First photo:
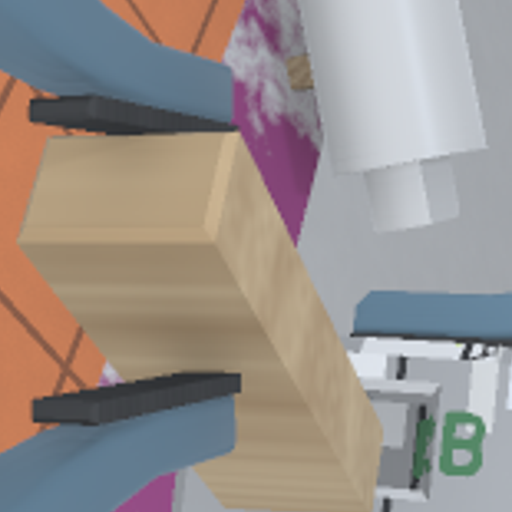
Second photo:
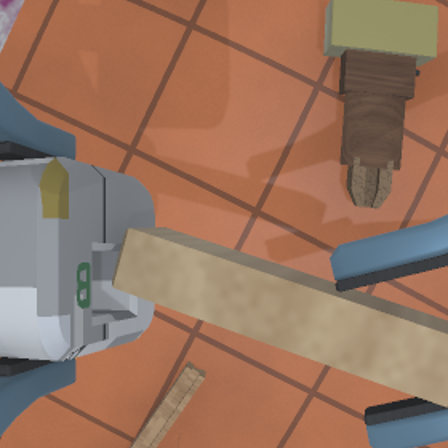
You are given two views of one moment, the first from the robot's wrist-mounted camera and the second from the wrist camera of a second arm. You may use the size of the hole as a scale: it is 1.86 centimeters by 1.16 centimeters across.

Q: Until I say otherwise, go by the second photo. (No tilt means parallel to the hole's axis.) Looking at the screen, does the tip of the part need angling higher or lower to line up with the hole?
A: Lower
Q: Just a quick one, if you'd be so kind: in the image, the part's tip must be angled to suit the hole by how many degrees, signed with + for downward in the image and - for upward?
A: +18°
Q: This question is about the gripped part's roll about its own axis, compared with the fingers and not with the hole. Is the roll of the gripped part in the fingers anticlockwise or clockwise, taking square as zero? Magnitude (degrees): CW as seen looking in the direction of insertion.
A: 1 degree clockwise
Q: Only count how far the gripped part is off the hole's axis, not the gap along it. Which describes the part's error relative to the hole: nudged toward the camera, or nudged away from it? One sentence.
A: It's nudged away from the camera.
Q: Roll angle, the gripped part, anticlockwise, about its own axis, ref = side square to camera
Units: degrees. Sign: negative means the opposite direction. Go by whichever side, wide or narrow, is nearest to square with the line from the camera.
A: 9
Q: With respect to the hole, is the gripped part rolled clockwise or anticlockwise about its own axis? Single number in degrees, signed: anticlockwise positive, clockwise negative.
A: 3
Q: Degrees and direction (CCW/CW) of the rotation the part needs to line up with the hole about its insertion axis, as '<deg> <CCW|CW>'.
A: 3 CW
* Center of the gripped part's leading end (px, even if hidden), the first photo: (305, 472)
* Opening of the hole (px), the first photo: (349, 435)
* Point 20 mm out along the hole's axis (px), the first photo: (297, 413)
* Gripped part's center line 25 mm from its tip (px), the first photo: (246, 379)
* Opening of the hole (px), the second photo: (116, 282)
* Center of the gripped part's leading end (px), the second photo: (136, 254)
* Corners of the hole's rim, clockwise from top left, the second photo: (95, 250), (135, 251), (135, 310), (95, 318)
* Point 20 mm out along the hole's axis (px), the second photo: (223, 283)
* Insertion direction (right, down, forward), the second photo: [-0.92, 0.00, 0.38]
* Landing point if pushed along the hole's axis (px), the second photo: (125, 254)
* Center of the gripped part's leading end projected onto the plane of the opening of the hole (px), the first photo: (311, 474)
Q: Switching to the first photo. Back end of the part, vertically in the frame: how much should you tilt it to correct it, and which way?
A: 17°, down
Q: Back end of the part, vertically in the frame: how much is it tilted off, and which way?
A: 17°, up
